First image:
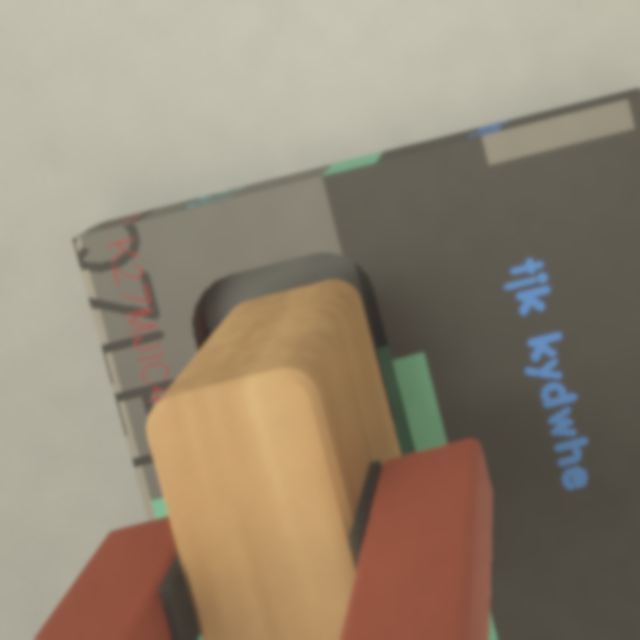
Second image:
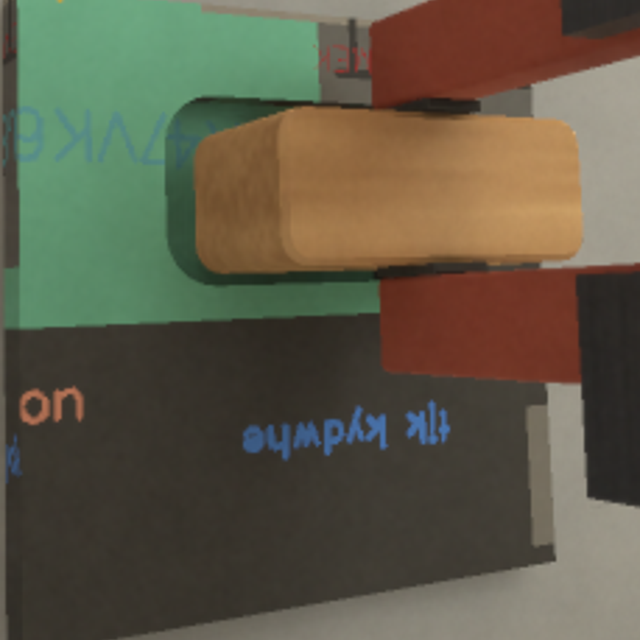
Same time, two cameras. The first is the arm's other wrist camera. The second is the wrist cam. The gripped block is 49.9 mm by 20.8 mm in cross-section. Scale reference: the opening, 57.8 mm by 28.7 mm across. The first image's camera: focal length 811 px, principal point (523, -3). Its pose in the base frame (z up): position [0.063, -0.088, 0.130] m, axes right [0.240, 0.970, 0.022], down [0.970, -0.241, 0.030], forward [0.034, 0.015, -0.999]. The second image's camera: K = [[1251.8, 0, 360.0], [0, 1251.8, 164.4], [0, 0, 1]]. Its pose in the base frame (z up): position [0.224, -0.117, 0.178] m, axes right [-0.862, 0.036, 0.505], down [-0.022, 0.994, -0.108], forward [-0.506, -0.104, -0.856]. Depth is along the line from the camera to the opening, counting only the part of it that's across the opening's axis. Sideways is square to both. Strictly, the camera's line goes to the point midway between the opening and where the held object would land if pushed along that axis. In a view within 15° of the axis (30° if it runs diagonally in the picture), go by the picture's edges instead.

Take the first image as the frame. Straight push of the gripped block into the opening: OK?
Yes. It's lined up and straight, so slide it straight in.
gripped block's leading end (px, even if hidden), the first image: (329, 443)
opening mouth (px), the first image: (317, 442)
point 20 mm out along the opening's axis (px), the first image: (282, 530)
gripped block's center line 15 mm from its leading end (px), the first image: (305, 507)
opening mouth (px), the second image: (336, 191)
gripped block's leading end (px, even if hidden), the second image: (339, 204)
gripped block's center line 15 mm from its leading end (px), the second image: (389, 196)
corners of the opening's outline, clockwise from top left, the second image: (163, 93), (480, 110), (488, 278), (167, 287)
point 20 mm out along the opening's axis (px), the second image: (404, 179)
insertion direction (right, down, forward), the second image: [-0.51, 0.11, 0.86]
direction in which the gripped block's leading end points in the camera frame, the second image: [-0.51, 0.11, 0.86]
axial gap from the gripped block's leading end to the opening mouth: 1.1 mm
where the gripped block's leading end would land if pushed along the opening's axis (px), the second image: (336, 204)
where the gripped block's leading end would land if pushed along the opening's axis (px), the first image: (331, 439)
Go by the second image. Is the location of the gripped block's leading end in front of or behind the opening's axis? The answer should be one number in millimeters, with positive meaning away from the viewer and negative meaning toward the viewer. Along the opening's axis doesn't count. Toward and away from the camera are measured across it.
-0.4
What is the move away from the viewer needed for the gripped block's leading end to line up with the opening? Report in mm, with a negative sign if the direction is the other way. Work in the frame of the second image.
0.4
